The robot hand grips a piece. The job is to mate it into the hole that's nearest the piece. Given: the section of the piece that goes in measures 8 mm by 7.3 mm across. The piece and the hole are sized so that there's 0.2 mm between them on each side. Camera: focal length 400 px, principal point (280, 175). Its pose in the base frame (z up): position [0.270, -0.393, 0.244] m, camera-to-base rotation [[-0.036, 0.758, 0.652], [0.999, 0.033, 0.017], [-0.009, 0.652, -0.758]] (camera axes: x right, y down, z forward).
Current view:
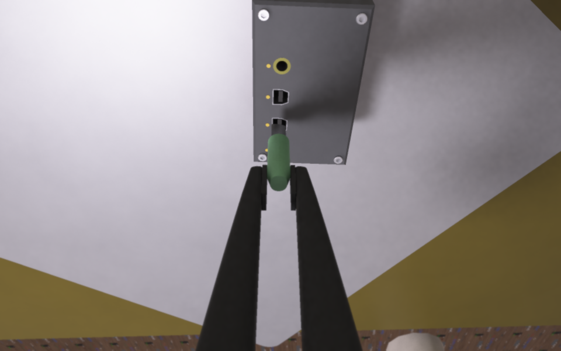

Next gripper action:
Move the piece 5 mm away from the camera. Then slide it straight in.
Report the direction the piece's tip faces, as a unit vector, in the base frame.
[0.00, -0.01, -1.00]
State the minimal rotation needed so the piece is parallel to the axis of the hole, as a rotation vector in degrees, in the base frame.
[1, 0, 0]
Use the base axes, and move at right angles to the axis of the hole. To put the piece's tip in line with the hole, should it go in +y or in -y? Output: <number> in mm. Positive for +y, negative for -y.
0
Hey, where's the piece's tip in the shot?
(278, 130)
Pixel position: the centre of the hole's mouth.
(279, 125)
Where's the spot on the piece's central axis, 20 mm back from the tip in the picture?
(278, 153)
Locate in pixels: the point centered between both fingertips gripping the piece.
(278, 173)
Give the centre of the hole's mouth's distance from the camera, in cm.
22.3 cm
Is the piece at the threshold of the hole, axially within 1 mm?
no
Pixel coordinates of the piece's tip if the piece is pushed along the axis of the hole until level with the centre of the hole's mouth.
(278, 117)
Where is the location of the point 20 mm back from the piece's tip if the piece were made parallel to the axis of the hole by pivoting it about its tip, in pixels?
(278, 153)
